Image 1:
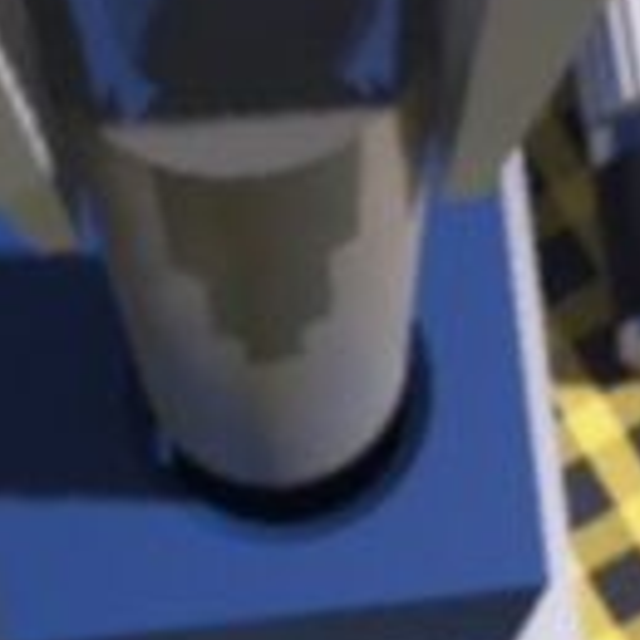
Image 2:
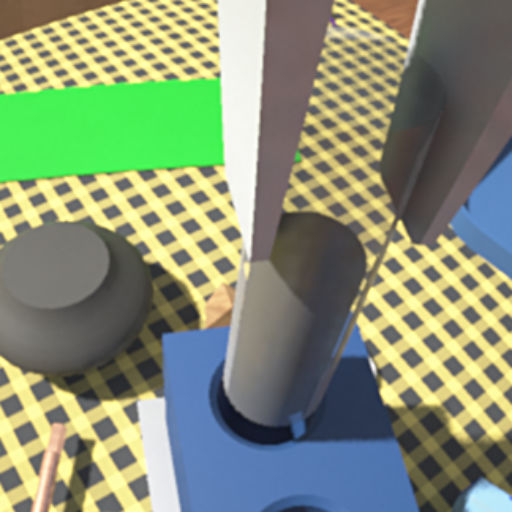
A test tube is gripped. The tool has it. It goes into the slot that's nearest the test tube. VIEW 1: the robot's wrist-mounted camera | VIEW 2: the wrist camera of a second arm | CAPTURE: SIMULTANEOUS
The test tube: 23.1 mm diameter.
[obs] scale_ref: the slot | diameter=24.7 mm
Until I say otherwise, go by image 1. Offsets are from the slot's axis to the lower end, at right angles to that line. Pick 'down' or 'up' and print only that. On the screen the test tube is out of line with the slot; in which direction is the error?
up

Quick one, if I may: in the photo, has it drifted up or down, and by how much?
Up, 0.8 mm
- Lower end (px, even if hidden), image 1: (273,358)
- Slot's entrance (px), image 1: (277,390)
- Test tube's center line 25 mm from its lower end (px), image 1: (265,276)
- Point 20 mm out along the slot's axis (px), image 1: (271,332)
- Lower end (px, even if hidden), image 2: (273,381)
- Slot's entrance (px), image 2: (268,395)
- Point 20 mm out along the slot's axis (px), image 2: (280,354)
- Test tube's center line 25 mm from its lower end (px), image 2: (291,322)
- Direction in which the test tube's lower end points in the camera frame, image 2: [-0.05, 0.57, 0.82]
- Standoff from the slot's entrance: 8.7 mm
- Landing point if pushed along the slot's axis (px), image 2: (268,398)
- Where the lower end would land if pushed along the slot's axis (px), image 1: (276,382)

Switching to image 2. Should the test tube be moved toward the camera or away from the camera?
away from the camera

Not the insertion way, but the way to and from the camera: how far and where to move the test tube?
0.7 mm farther from the camera
